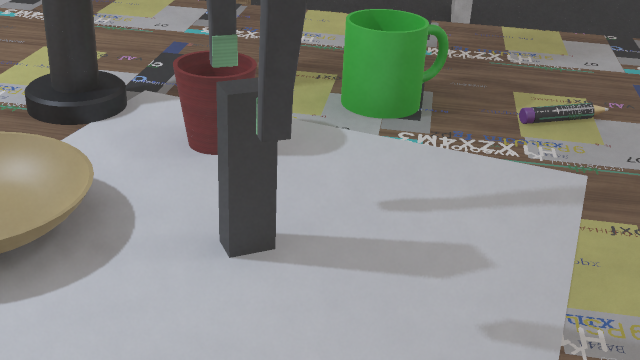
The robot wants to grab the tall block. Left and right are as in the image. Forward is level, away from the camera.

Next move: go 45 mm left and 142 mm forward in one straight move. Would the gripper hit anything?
Yes
